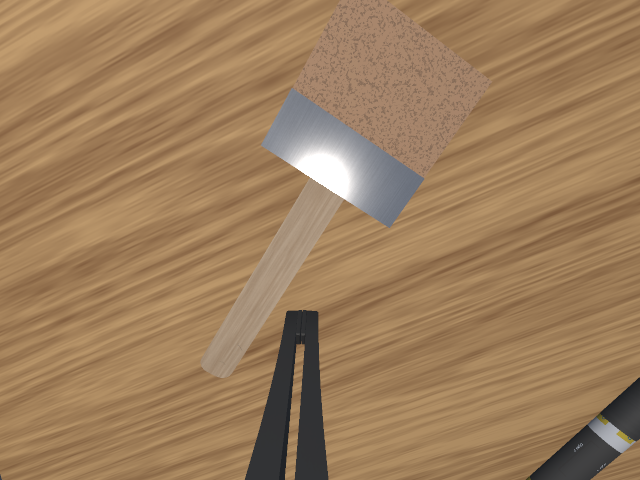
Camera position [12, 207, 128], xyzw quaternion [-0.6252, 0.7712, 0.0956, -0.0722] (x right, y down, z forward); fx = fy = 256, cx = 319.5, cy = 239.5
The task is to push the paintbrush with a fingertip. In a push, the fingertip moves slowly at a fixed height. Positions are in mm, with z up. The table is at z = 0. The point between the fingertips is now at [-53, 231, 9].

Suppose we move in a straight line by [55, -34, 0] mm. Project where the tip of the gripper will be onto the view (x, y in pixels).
[347, 195]

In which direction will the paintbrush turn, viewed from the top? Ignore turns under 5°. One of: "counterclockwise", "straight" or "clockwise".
straight
